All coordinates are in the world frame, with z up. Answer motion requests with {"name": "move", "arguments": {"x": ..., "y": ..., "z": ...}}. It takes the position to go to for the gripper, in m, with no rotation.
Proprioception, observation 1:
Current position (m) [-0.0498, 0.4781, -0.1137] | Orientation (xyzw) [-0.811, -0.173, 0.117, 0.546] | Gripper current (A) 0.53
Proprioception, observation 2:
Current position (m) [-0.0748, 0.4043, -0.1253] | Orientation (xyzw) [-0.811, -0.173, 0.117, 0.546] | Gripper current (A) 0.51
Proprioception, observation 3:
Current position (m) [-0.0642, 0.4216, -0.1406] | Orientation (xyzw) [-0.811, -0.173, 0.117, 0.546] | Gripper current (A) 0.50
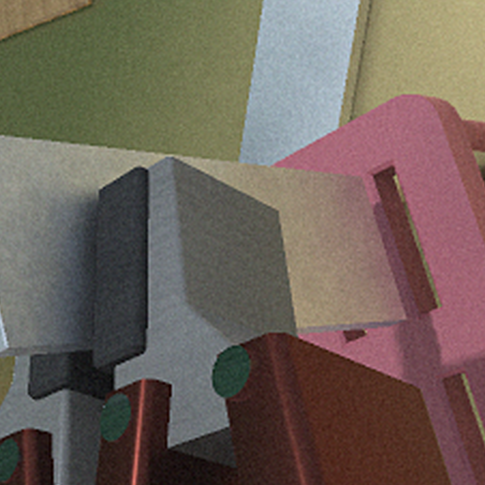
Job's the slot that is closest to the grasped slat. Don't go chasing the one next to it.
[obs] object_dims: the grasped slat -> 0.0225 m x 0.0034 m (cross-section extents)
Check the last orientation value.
[-0.811, -0.173, 0.117, 0.546]

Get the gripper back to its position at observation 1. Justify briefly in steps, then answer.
Now at [-0.0642, 0.4216, -0.1406]
Move by [0.0144, 0.0565, 0.0269]
x: -0.0642 + 0.0144 = -0.0498
y: 0.4216 + 0.0565 = 0.4781
z: -0.1406 + 0.0269 = -0.1137
So: {"name": "move", "arguments": {"x": -0.0498, "y": 0.4781, "z": -0.1137}}

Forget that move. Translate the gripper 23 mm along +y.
{"name": "move", "arguments": {"x": -0.0642, "y": 0.4446, "z": -0.1406}}

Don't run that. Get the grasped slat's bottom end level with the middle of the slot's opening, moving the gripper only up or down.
{"name": "move", "arguments": {"x": -0.0642, "y": 0.4216, "z": -0.1480}}
